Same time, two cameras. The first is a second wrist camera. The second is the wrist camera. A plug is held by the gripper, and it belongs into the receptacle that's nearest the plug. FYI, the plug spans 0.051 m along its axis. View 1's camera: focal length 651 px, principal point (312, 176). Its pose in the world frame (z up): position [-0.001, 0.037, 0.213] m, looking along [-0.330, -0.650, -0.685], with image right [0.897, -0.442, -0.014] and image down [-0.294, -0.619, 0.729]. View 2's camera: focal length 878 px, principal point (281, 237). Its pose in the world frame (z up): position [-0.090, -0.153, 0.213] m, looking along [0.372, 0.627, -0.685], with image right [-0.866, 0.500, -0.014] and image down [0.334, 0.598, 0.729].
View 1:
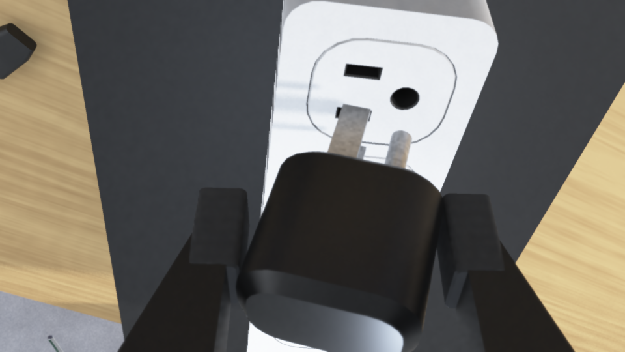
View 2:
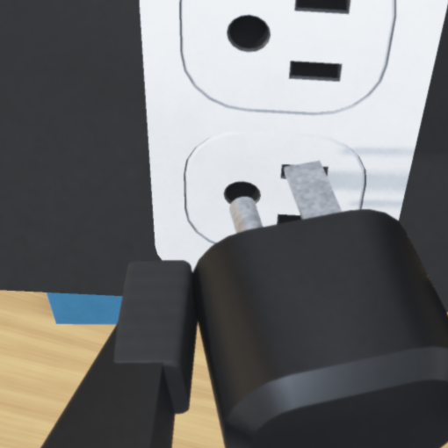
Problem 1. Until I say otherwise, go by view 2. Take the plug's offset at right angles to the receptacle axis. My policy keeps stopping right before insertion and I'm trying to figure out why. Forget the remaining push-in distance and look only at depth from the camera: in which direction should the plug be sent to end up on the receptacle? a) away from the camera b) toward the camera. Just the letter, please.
a
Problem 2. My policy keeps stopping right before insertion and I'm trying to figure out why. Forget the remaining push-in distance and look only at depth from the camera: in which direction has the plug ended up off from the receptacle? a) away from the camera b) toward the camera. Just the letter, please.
b
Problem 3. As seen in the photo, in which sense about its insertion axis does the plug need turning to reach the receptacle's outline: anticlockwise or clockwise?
clockwise
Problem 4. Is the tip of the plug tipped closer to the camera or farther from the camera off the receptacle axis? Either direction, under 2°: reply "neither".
farther
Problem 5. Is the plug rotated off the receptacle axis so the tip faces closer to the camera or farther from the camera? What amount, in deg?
farther, 5.4°
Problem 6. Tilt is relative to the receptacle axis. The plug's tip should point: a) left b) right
b
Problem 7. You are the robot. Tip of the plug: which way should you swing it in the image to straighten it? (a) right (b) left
a
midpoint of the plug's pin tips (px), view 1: (377, 131)
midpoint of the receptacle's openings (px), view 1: (379, 96)
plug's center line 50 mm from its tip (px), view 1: (324, 324)
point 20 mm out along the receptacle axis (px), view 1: (385, 157)
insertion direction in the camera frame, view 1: [0.01, -0.73, 0.68]
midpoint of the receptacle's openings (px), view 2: (274, 196)
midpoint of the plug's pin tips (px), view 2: (274, 199)
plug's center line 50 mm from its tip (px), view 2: (355, 429)
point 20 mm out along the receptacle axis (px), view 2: (271, 278)
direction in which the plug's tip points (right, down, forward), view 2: [-0.22, -0.65, 0.73]
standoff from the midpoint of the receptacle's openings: 6.2 mm
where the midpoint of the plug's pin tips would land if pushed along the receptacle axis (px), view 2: (275, 175)
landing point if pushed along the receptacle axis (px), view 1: (375, 113)
